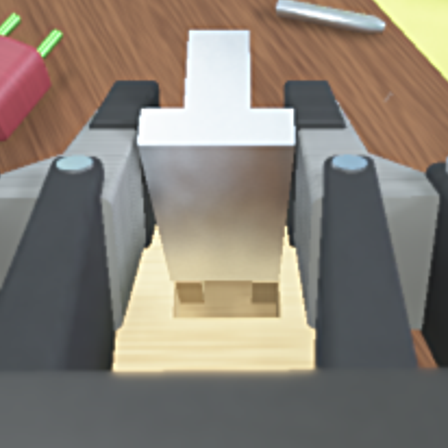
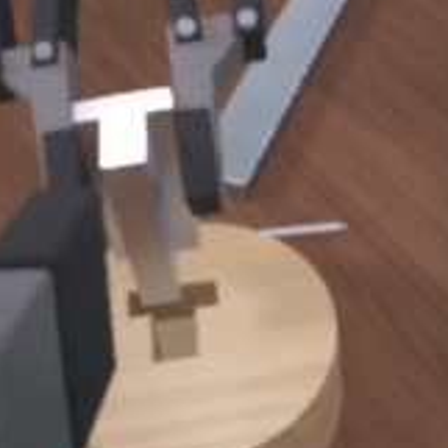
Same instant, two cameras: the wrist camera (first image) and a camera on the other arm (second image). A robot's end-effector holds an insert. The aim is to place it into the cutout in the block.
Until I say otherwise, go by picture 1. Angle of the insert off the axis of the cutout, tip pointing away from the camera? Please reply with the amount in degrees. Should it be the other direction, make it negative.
0
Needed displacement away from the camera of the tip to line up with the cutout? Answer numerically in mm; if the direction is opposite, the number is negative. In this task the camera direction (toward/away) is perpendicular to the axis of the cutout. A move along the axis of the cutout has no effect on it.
1.0
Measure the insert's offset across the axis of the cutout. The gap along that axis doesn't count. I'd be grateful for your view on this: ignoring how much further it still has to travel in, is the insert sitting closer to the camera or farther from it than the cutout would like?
closer
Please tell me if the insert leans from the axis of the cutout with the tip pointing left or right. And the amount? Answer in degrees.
0°
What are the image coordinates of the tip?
[225, 231]
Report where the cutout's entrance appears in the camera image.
[226, 267]
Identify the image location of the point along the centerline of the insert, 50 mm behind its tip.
[218, 93]
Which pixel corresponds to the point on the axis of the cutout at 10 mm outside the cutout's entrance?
[226, 250]
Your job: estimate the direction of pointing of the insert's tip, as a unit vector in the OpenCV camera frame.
[-0.01, 0.56, 0.83]
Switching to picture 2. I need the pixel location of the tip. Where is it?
[159, 268]
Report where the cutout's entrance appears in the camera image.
[173, 321]
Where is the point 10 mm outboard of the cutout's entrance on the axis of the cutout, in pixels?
[167, 299]
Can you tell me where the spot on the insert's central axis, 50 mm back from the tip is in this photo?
[124, 136]
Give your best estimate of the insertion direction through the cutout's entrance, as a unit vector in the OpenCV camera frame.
[0.04, 0.61, 0.79]
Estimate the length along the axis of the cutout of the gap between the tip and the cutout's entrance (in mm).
22.3 mm
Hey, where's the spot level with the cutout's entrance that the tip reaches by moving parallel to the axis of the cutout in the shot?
[173, 318]
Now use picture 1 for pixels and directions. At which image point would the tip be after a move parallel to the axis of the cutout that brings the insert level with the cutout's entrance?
[227, 270]
